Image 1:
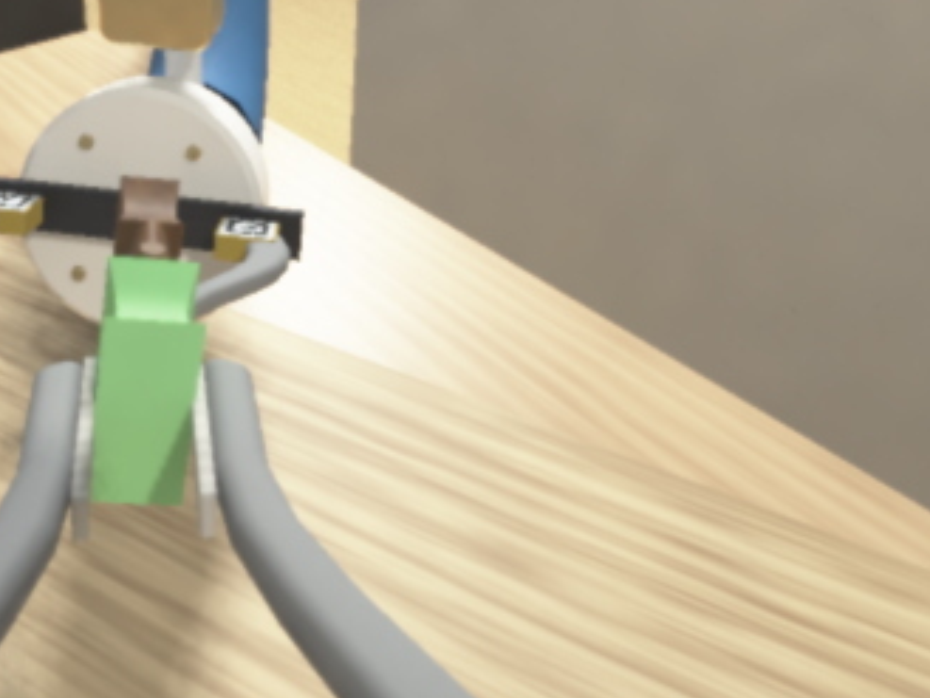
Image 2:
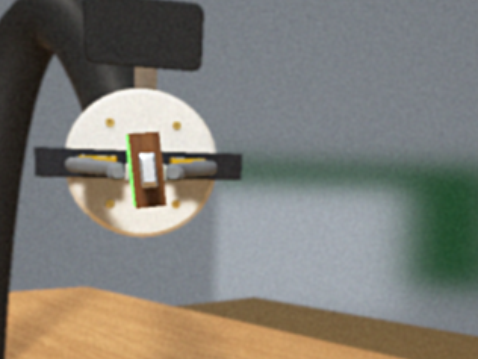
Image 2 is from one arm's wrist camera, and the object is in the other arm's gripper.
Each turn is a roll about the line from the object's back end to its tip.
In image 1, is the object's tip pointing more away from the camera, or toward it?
away
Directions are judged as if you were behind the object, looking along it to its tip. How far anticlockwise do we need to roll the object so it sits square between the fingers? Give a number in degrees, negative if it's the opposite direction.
6
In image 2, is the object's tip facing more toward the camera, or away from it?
toward
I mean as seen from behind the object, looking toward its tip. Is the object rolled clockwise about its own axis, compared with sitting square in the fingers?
yes
